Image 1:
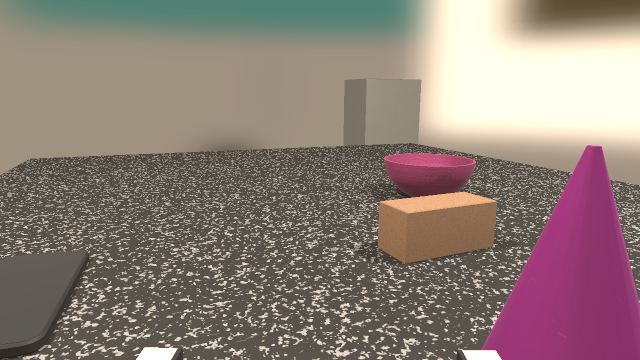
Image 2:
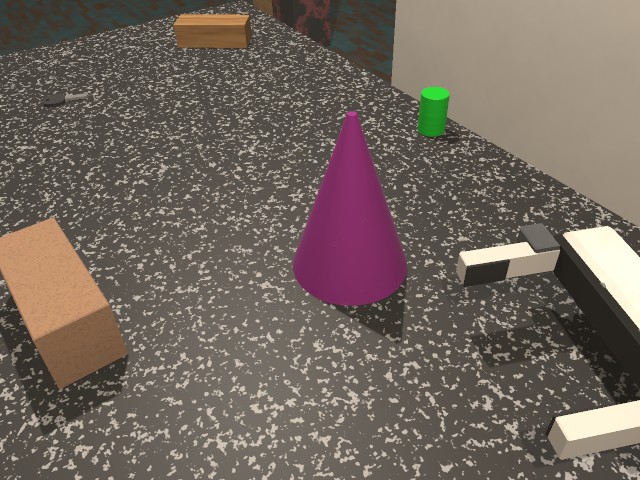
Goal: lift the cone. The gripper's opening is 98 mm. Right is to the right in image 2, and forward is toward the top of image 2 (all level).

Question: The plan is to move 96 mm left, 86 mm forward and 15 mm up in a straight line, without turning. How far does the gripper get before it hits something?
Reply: About 54 mm
